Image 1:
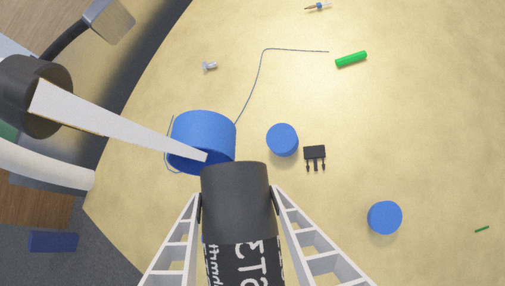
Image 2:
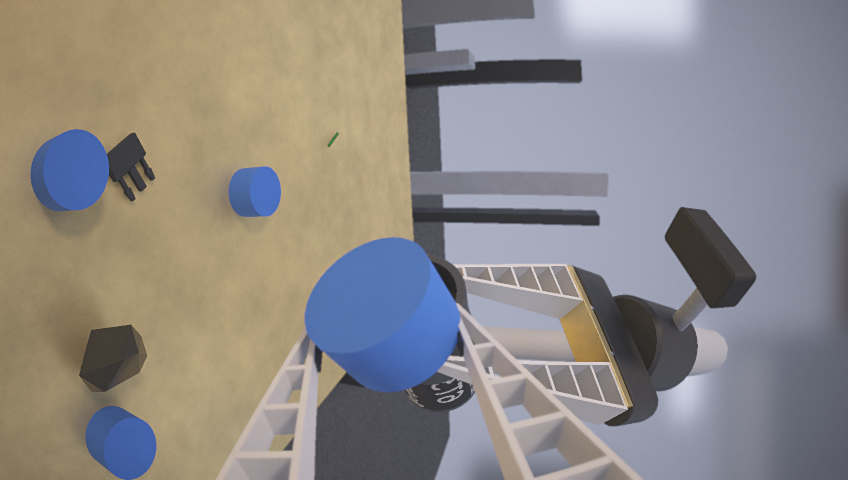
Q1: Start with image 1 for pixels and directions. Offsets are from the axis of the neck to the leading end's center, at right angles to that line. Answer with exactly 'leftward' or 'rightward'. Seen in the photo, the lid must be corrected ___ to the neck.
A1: rightward
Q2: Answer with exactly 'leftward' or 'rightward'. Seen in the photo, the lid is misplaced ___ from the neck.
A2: leftward
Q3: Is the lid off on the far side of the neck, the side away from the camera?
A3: Yes
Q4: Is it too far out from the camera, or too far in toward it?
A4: Too far out from the camera, 8.6 mm.
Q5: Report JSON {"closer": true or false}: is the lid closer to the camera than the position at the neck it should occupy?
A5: {"closer": false}
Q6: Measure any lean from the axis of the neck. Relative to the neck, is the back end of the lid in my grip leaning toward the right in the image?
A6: Yes
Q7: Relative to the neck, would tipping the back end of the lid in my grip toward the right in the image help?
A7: No
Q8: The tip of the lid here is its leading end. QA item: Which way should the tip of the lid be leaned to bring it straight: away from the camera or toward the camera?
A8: The tip should be leaned 13° away from the camera.
